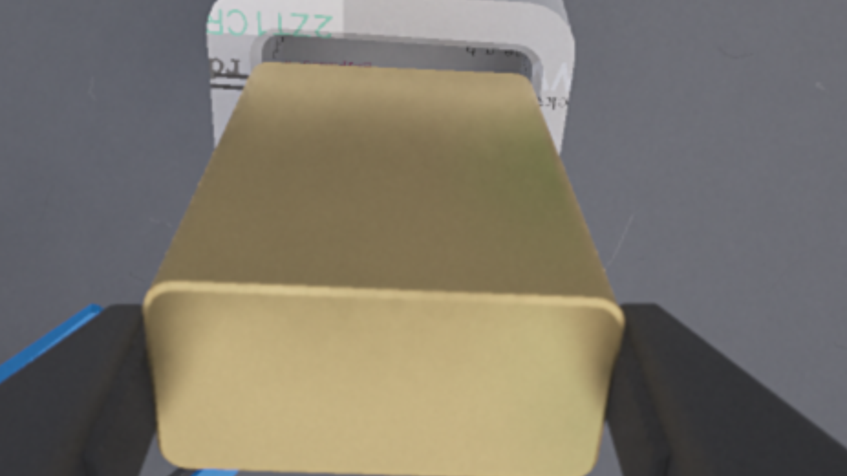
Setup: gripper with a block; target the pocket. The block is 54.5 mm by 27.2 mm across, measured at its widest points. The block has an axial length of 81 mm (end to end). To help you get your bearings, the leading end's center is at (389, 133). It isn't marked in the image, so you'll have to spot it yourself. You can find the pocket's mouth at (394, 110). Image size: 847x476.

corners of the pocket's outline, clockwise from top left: (258, 36), (535, 55), (519, 179), (263, 161)
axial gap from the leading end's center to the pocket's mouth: 10.9 mm
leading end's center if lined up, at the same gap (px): (390, 133)
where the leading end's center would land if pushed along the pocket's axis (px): (393, 110)
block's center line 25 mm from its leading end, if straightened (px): (379, 196)

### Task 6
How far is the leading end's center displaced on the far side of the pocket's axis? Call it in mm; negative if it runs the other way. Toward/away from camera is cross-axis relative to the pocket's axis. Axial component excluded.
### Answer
0.1

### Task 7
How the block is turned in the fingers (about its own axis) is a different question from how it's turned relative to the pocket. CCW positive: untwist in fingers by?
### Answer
+3°

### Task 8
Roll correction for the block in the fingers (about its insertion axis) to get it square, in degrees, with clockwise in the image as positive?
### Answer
-3°

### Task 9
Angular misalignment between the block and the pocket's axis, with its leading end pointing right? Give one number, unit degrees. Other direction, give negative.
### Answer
-3

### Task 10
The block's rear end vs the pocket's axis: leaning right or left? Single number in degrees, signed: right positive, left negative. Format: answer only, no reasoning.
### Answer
3

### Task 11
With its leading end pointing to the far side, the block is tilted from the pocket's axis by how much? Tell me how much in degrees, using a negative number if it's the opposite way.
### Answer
4

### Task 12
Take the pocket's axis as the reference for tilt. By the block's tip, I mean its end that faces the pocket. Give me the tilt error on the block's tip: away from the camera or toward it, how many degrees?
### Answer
Away from the camera, 4°
